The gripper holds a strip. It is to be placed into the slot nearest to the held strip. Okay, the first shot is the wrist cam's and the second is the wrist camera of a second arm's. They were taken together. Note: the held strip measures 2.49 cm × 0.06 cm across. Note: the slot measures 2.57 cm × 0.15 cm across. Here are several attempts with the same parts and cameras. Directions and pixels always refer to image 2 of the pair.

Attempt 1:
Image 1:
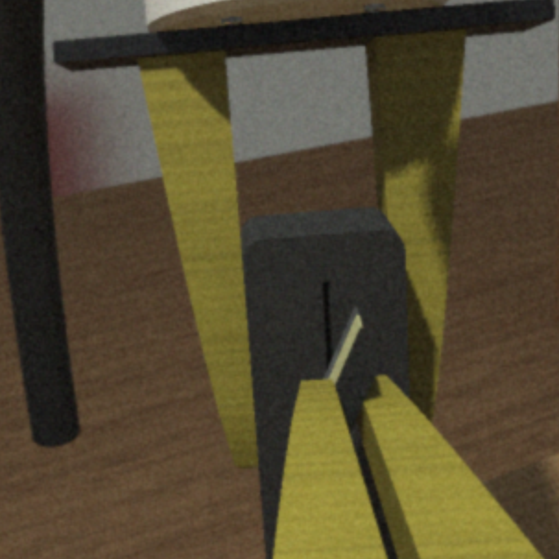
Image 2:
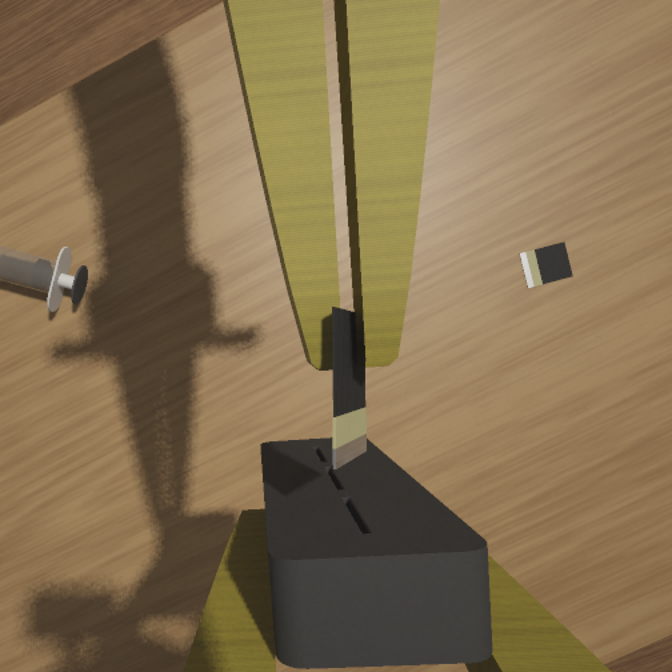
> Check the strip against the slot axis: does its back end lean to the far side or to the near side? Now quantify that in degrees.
Far side, 2°
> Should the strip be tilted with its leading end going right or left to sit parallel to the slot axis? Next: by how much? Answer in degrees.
Right, 3°
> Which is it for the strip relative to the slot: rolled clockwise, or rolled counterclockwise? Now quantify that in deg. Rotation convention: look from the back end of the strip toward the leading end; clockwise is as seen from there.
Clockwise, 24°
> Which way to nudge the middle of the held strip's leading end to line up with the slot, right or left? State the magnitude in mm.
0 mm
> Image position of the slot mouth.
(354, 513)

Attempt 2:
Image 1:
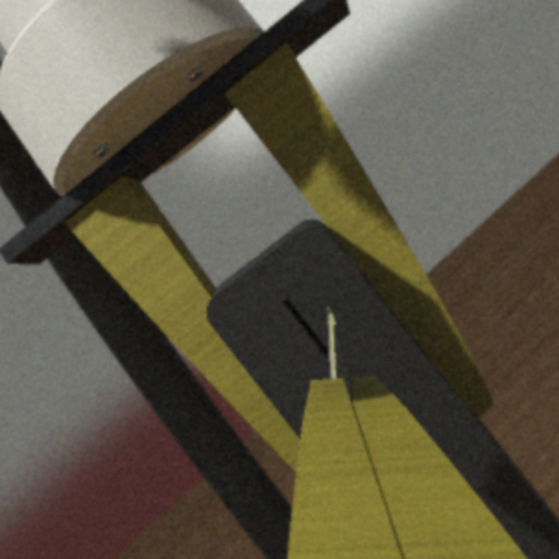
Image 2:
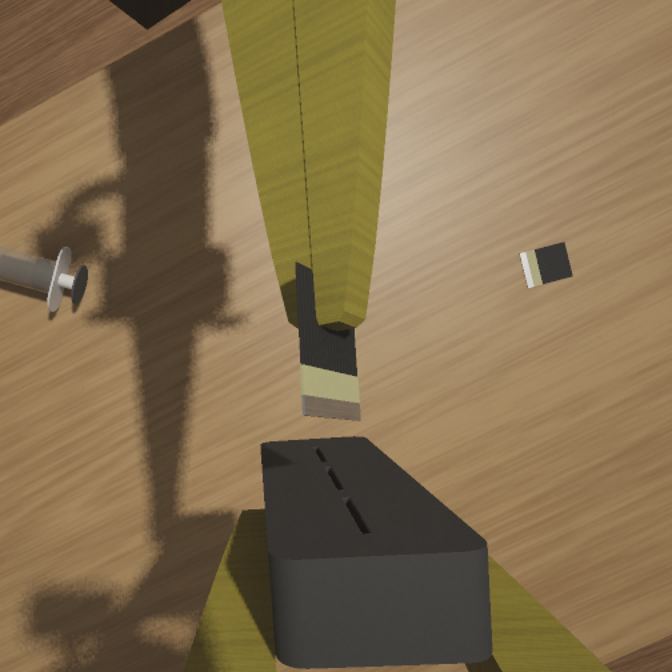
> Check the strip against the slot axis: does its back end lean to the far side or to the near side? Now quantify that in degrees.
Far side, 12°
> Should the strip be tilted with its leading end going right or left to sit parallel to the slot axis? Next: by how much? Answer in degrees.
0°
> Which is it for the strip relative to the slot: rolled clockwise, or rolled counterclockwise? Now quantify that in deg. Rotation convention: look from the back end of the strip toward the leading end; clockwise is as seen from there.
Clockwise, 34°
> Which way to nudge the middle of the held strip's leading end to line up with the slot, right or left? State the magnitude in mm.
Right, 3 mm
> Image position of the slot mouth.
(354, 513)

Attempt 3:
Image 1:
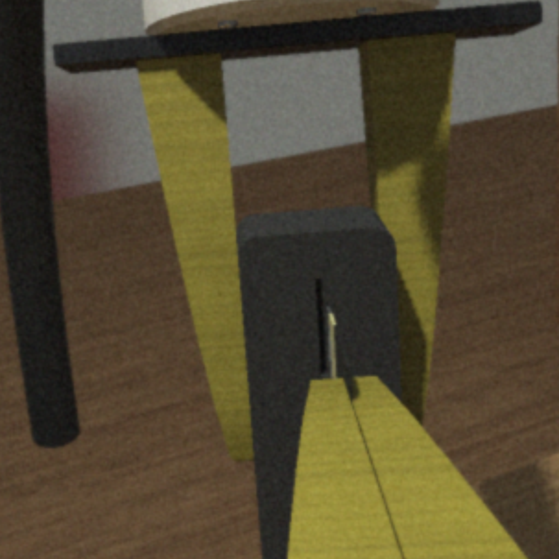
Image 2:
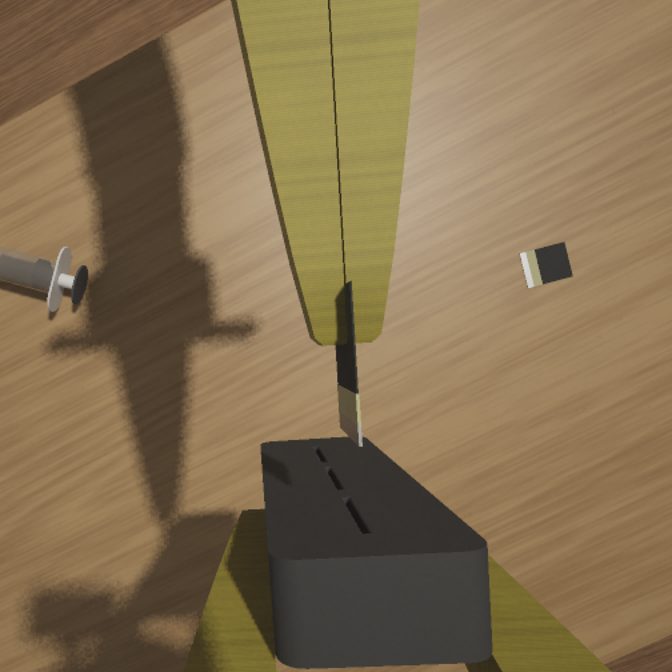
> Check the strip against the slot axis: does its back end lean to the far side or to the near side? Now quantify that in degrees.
0°
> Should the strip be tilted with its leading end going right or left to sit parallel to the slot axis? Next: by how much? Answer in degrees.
0°
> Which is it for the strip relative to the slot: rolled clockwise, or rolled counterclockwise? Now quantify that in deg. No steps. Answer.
0°
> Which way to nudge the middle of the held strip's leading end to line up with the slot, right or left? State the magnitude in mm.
0 mm
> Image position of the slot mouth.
(354, 513)
